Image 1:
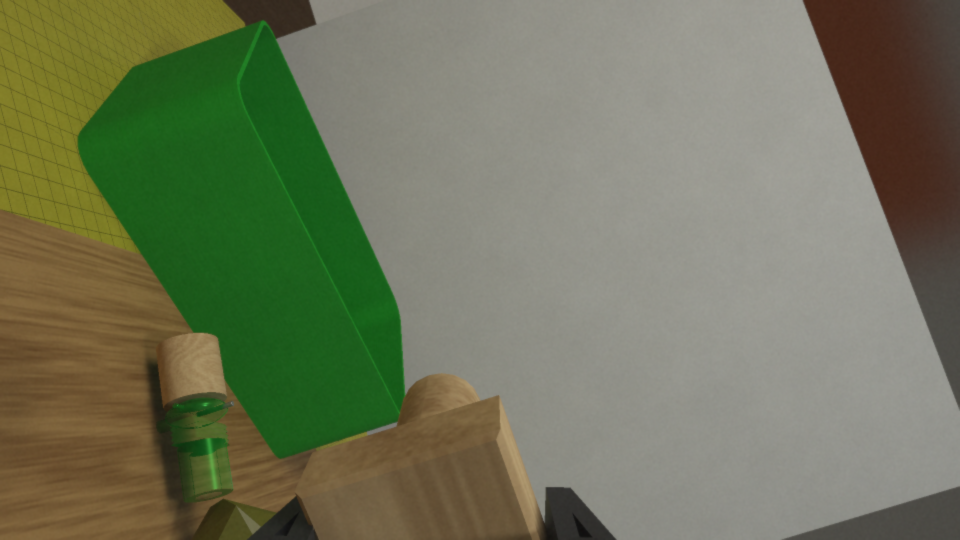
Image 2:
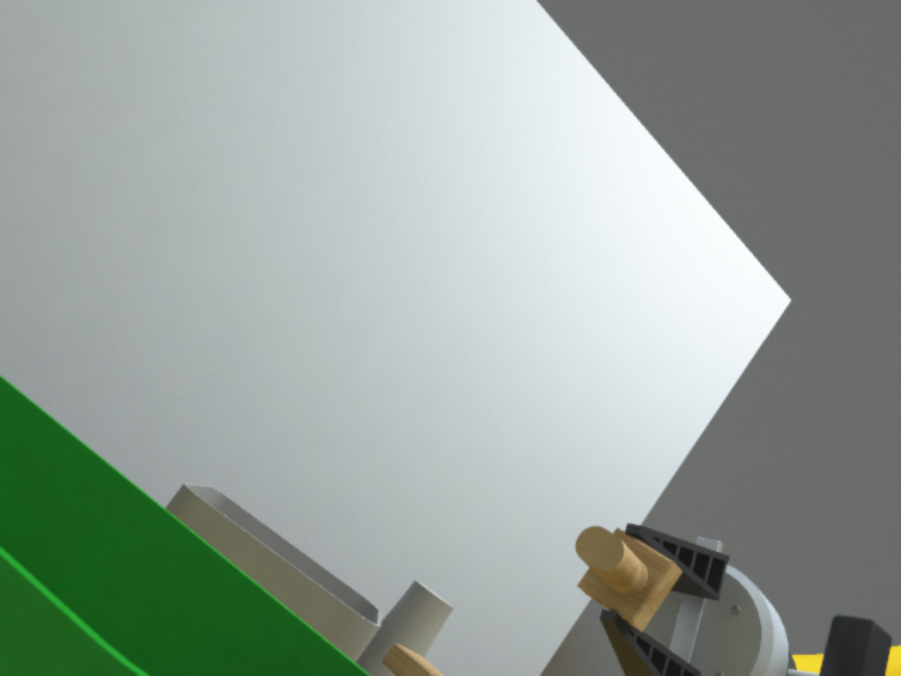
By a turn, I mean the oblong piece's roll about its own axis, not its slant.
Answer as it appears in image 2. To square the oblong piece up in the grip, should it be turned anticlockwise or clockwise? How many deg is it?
Anticlockwise, 19 deg
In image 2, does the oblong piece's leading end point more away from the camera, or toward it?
Toward
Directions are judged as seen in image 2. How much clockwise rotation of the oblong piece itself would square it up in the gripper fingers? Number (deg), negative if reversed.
-19
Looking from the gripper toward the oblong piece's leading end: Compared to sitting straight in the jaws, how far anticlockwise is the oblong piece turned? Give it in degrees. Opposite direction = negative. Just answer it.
19
